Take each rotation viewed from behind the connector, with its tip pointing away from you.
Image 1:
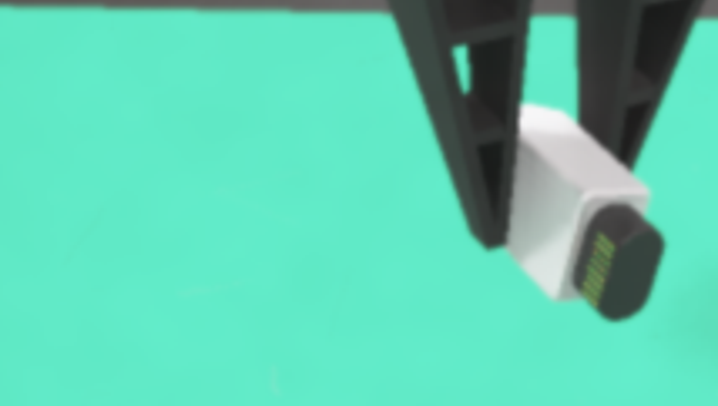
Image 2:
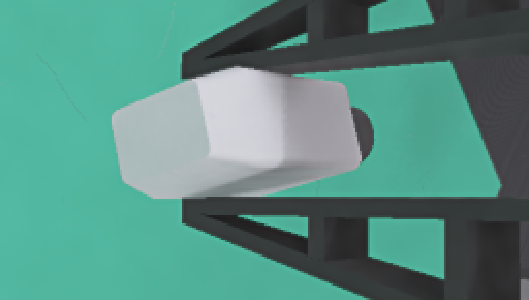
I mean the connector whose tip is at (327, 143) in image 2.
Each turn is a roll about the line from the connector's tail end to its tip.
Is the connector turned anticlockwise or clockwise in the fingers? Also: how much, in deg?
14 degrees anticlockwise
